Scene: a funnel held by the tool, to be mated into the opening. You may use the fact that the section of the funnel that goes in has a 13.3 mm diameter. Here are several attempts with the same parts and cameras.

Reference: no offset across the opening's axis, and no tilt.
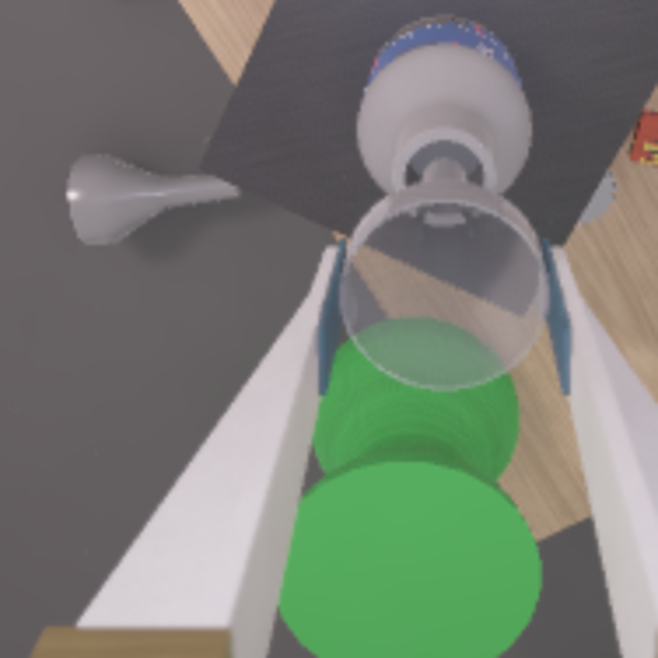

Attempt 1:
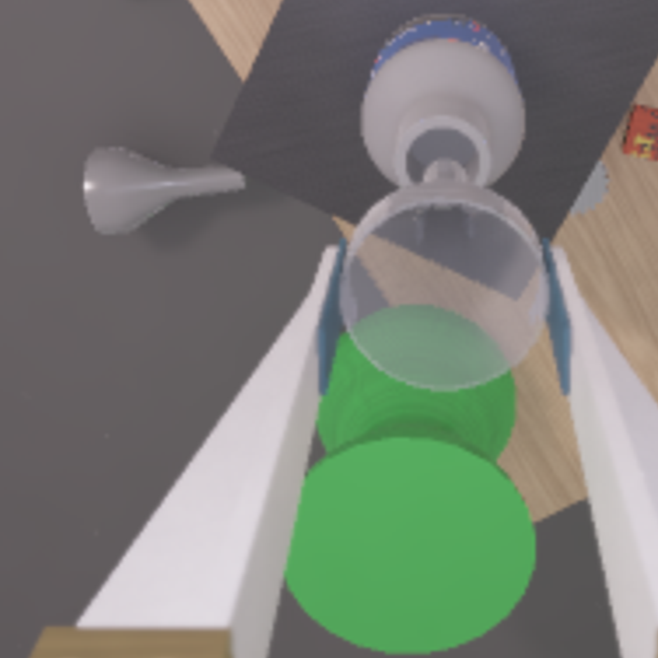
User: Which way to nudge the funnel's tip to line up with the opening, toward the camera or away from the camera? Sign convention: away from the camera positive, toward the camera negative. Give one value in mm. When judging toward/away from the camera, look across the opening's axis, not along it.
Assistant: +1.6
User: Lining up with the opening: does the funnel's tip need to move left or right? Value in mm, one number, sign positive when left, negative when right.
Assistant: +0.7
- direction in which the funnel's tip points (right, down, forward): [0.00, -0.28, 0.96]
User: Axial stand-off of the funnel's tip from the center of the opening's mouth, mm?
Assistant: Unclear from this far: roughly 11 to 38 mm. A closer look would settle it.

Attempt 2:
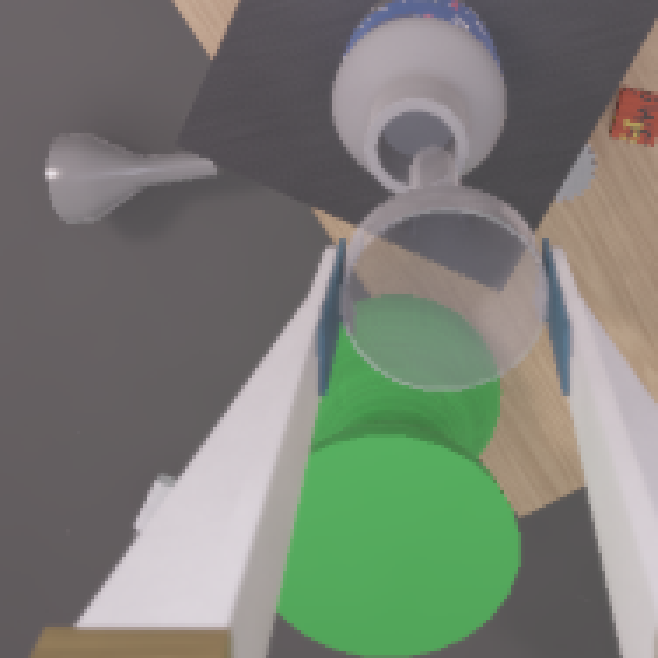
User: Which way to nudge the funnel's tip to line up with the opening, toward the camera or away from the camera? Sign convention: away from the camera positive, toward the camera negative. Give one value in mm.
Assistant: -3.5
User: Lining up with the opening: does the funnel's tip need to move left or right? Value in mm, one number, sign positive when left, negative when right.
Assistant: +4.3
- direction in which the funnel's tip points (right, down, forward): [-0.04, -0.35, 0.94]
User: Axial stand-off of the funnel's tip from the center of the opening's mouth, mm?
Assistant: Unclear from this far: roughly 0 to 21 mm. A closer look would settle it.

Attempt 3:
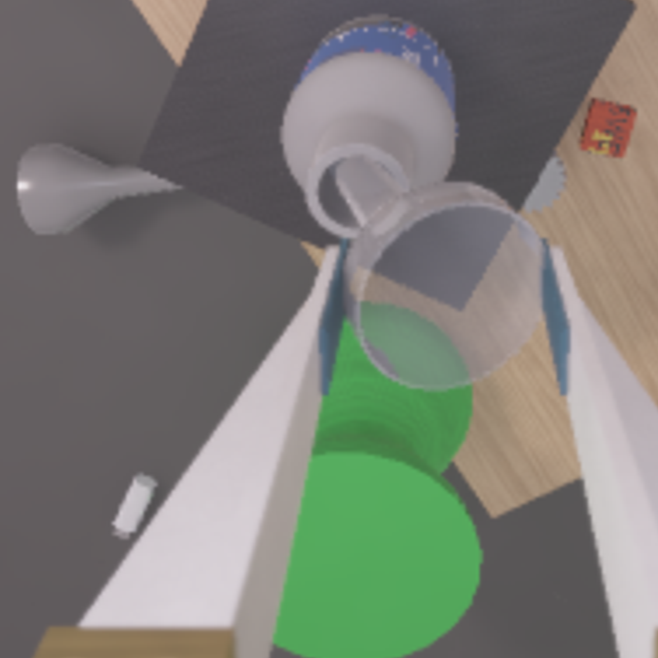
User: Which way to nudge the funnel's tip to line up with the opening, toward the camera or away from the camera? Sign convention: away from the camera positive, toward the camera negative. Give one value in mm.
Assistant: +6.3
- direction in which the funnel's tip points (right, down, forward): [-0.36, -0.31, 0.88]
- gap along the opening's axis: 3.6 mm

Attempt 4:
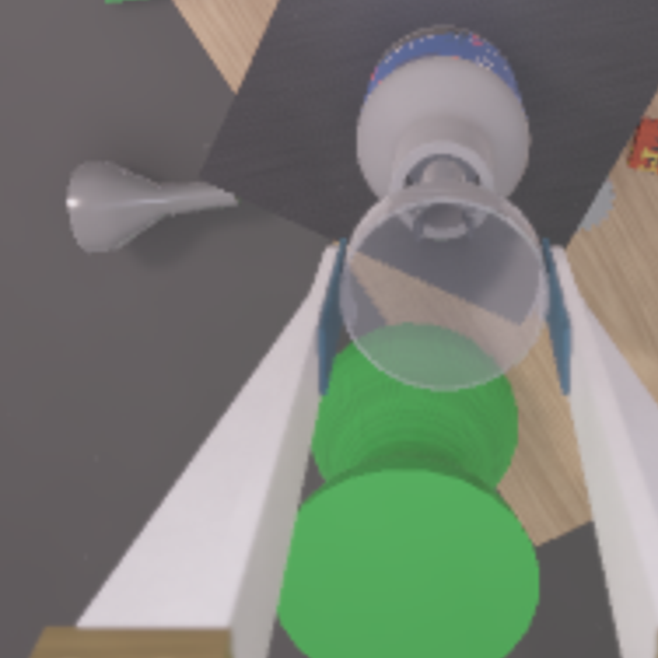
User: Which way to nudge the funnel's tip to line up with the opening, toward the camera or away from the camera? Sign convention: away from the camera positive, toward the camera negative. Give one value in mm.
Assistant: +3.2
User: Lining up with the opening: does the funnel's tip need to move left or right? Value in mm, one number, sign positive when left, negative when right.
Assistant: +0.3
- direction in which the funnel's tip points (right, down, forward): [0.00, -0.28, 0.96]
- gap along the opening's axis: 0.2 mm

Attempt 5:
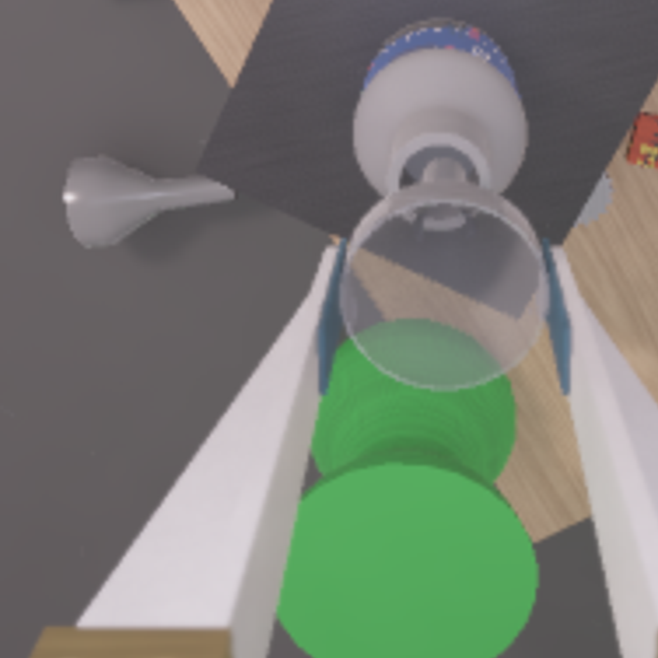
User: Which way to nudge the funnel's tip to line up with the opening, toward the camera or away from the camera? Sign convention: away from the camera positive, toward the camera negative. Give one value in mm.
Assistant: +1.2
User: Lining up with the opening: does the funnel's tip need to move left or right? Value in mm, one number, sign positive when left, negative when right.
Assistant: +1.2
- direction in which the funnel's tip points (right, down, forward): [0.00, -0.29, 0.96]
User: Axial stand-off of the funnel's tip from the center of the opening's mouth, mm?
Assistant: Unclear from this far: roughly 0 to 19 mm. A closer look would settle it.

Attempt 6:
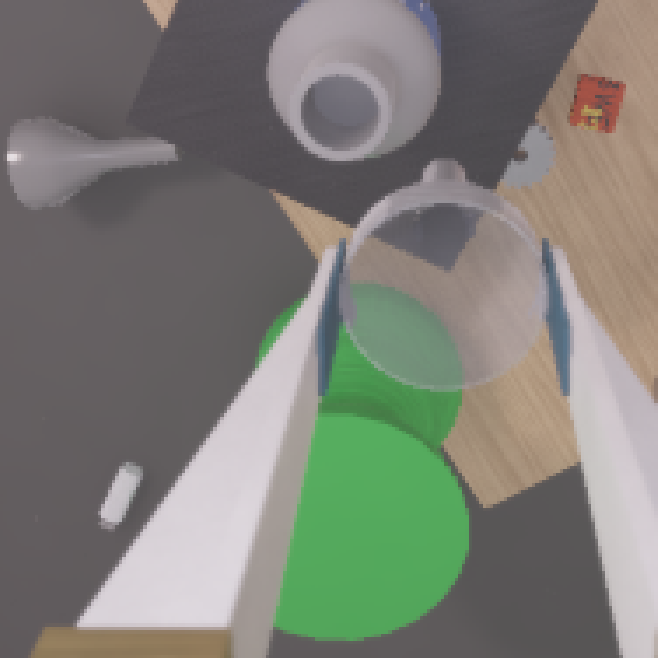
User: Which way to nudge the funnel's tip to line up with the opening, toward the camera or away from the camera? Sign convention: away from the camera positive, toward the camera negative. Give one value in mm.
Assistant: -10.0
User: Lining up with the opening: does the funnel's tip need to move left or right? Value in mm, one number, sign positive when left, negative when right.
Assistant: +28.2
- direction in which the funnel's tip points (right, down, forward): [0.00, -0.28, 0.96]
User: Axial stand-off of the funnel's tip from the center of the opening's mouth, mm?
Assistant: Unclear from this far: roughly 1 to 26 mm. A closer look would settle it.

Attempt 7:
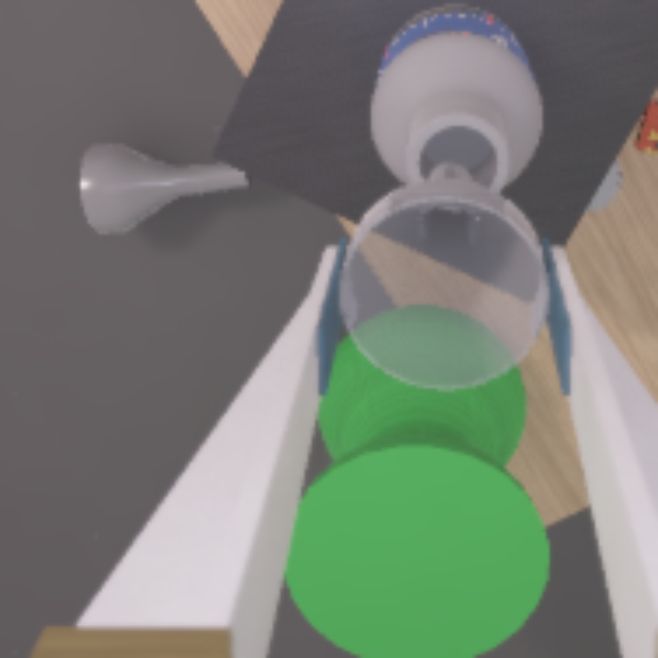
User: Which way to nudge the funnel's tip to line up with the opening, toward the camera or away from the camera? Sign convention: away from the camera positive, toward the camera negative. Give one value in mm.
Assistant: -3.4
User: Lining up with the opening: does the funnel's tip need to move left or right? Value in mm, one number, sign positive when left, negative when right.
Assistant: -2.3
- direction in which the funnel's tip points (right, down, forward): [0.02, -0.26, 0.96]
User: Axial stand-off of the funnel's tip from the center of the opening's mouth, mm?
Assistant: Unclear from this far: roughly 0 to 23 mm. A closer look would settle it.
